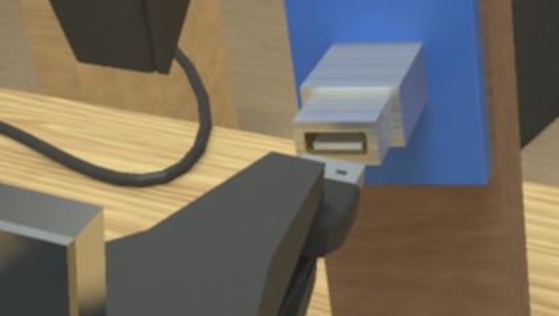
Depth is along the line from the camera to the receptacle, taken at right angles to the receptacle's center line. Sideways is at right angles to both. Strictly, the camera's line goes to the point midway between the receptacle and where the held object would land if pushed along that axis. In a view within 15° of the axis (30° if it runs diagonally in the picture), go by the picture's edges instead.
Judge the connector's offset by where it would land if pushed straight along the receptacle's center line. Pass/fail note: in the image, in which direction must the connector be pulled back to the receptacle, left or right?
Left
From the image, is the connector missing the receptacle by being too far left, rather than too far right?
No
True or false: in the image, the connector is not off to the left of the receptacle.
True
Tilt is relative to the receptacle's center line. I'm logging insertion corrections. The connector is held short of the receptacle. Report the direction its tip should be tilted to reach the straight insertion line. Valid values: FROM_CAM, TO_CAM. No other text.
TO_CAM
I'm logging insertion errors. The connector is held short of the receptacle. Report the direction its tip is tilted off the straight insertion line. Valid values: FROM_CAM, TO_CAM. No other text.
FROM_CAM
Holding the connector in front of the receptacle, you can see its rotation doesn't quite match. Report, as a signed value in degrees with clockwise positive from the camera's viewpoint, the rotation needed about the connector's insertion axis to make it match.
-12.4 degrees
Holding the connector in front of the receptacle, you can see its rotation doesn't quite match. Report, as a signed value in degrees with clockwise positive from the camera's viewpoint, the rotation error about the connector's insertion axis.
+12.4 degrees
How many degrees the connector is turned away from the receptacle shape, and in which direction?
12.4° clockwise
